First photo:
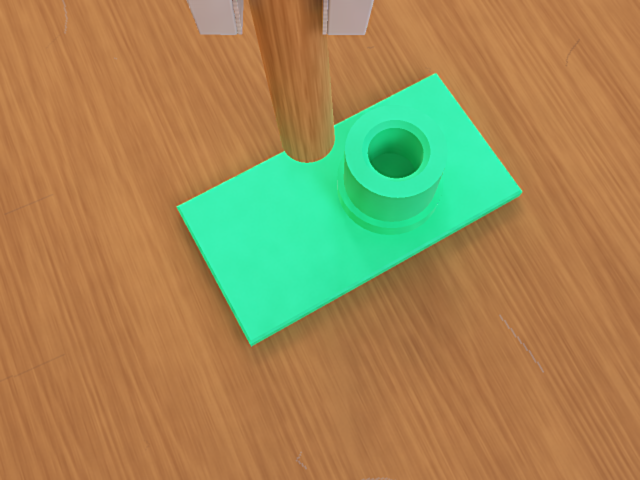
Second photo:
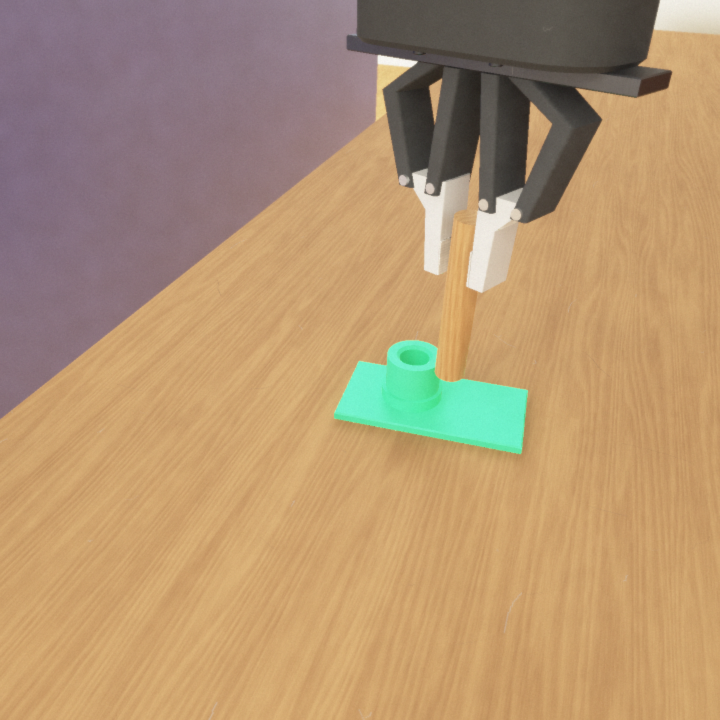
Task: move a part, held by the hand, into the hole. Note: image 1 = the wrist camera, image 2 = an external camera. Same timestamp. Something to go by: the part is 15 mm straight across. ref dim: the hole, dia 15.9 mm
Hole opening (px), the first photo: (396, 150)
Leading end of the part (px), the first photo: (308, 138)
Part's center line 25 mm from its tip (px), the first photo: (300, 87)
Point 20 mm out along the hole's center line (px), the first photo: (403, 114)
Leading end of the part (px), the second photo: (449, 372)
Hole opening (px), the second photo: (414, 355)
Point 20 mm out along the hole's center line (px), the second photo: (417, 322)
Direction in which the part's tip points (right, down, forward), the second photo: [-0.03, 0.79, 0.62]
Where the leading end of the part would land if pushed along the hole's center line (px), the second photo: (449, 376)
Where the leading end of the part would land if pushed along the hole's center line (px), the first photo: (308, 143)
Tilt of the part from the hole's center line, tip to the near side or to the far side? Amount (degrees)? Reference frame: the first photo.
2° to the near side
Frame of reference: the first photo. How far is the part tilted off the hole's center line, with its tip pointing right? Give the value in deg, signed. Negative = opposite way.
3
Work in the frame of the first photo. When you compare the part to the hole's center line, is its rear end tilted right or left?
Left
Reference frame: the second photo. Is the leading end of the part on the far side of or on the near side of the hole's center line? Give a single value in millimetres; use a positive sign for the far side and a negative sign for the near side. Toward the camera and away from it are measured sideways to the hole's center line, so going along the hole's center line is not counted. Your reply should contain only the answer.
-16.4
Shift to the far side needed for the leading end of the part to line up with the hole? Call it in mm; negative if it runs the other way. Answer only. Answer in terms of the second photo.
16.4
